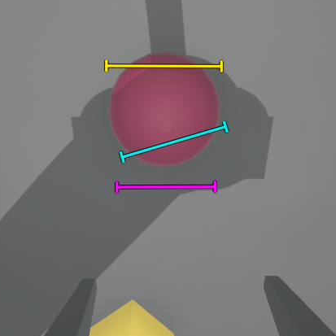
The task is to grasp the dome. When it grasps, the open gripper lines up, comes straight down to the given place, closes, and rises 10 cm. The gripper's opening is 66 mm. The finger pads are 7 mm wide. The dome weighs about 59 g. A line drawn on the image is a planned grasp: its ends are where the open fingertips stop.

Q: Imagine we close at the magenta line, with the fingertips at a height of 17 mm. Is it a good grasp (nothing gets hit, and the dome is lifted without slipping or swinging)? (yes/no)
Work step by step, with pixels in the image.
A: Open fingertips: (116, 187) and (214, 186)
Way in: clear.
Between the pads: nothing. They close 12 mm to the side of it.
Answer: no
